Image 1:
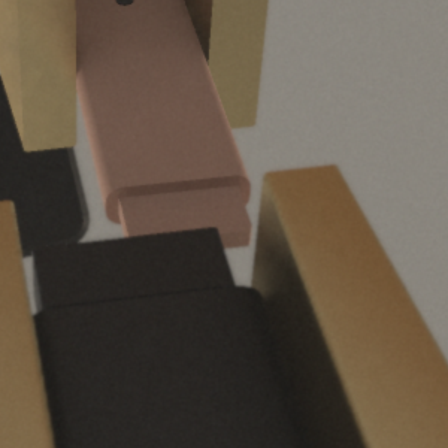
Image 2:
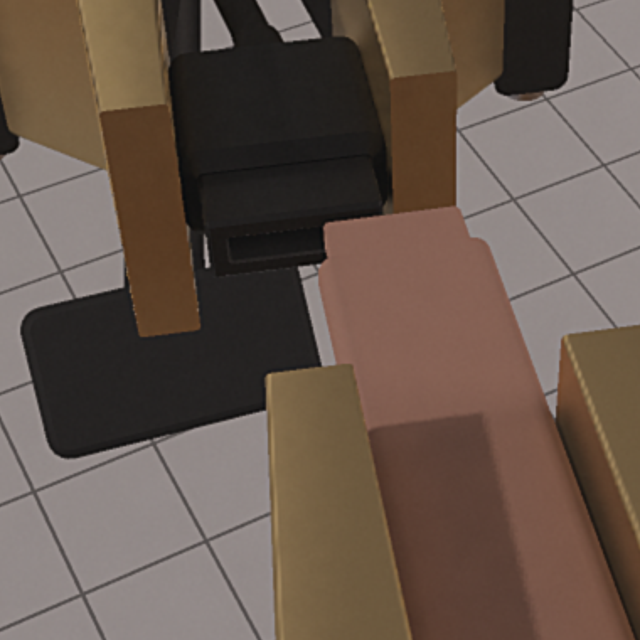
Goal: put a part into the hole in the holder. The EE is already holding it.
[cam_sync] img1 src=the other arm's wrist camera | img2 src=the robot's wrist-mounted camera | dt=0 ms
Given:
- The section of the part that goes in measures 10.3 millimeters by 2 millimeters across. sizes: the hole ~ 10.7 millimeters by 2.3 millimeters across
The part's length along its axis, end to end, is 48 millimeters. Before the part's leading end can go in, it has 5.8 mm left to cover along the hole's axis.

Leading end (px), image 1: (191, 244)
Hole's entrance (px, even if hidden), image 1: (124, 259)
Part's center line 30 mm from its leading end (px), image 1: (129, 34)
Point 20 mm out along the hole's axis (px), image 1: (83, 94)
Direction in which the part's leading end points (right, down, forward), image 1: [0.12, 0.63, -0.76]
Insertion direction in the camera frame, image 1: [0.13, 0.65, -0.75]
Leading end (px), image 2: (391, 224)
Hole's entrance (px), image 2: (296, 242)
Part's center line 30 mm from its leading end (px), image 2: (479, 519)
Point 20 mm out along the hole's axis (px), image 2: (331, 420)
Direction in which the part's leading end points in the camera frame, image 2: [-0.17, -0.64, 0.75]
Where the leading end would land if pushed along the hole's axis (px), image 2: (379, 178)
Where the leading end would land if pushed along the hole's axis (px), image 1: (207, 296)
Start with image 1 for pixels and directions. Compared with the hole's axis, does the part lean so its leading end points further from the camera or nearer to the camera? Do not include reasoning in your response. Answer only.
Nearer
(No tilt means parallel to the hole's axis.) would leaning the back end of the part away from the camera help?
no
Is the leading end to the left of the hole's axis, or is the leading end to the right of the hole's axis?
Right
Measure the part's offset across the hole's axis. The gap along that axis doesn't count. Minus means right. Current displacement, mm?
-5.5 mm
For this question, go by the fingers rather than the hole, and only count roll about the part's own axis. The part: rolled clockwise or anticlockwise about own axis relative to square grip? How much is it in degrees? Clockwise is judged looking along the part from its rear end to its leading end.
Anticlockwise, 0.1 degrees
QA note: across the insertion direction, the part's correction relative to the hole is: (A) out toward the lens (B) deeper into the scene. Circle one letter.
A
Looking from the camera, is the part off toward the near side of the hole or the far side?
Far side
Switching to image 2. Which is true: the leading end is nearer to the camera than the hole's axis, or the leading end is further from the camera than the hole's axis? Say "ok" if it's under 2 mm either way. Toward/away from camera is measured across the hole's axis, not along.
Nearer
